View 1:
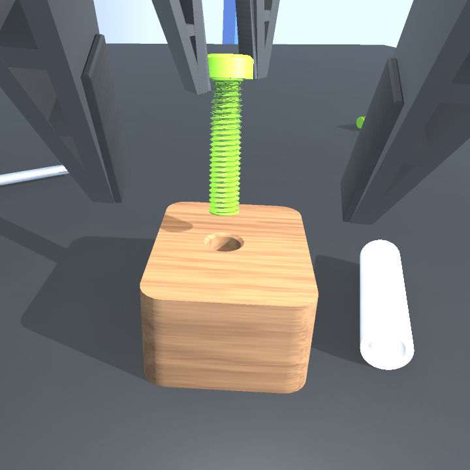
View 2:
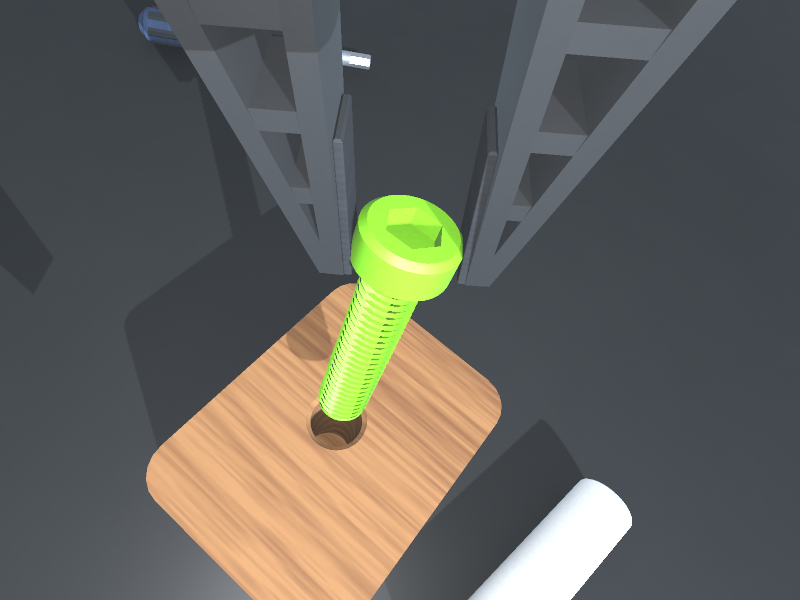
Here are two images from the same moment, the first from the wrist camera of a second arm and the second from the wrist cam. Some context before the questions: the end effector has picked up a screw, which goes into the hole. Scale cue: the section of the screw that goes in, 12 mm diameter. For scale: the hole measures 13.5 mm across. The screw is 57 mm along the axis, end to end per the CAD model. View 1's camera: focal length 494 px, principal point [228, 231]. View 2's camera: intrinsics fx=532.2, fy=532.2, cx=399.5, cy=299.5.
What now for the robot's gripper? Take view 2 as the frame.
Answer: Swing the screw's back end 4.4° left and 11.0° to the near side, pivoting on its leading end. Move the screw 0.9 mm to the near side. Then push it straight in.
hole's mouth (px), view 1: [224, 241]
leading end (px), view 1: [223, 212]
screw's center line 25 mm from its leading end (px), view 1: [225, 147]
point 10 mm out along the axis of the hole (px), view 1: [224, 218]
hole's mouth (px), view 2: [336, 419]
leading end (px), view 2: [341, 400]
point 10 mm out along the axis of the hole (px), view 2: [340, 406]
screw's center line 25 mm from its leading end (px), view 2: [366, 340]
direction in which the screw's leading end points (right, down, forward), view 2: [-0.29, 0.63, 0.72]
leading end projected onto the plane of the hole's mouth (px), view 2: [337, 416]
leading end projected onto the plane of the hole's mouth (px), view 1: [222, 240]
